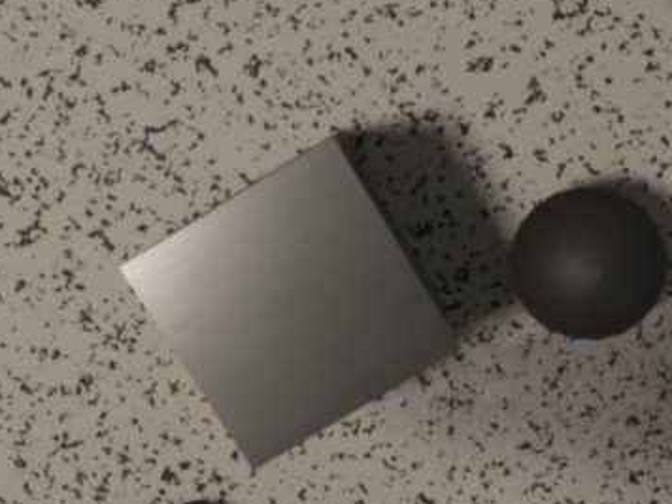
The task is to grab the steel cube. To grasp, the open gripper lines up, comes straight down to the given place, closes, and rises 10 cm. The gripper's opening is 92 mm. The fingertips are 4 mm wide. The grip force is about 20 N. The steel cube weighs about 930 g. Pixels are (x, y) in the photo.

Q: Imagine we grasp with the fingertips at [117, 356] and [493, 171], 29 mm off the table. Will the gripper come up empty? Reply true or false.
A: false
